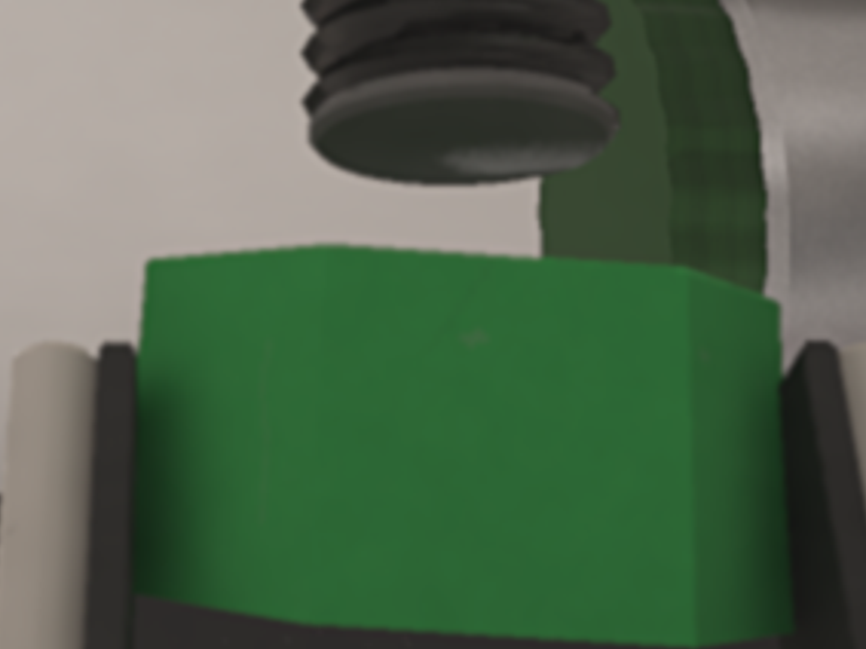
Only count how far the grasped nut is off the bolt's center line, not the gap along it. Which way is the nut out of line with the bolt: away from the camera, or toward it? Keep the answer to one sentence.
It is out of line toward the camera.
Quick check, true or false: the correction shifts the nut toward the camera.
False
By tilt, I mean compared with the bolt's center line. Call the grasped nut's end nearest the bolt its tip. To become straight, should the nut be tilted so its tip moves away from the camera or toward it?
It should be tilted so its tip moves away from the camera.
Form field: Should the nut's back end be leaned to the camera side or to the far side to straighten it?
The back end should be leaned 9.1° to the camera side.
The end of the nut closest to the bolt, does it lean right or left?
It leans right.
